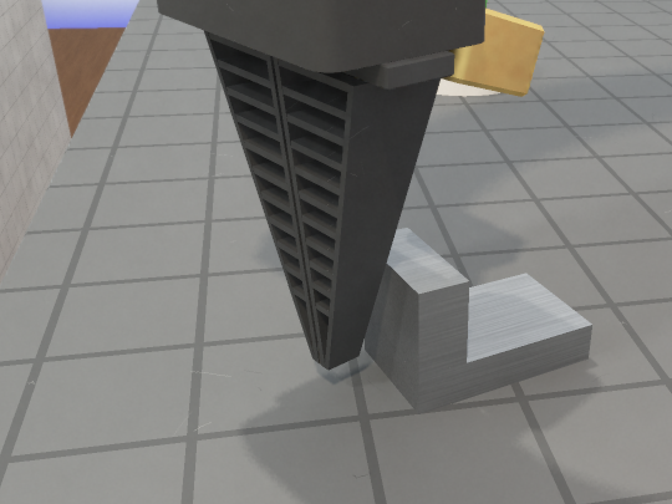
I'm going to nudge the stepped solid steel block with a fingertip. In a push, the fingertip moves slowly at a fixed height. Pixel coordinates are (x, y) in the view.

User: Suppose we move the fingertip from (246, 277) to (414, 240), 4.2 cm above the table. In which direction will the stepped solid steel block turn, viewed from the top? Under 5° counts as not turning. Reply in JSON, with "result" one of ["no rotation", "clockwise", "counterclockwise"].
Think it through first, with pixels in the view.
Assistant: In the view, it goes mostly right.
The center of mass is at (456, 324). Projected to the push's height, it's at (457, 259).
The push's line passes above the center of mass.
Pushing right, above the center of mass, turns it clockwise.
Answer: {"result": "clockwise"}
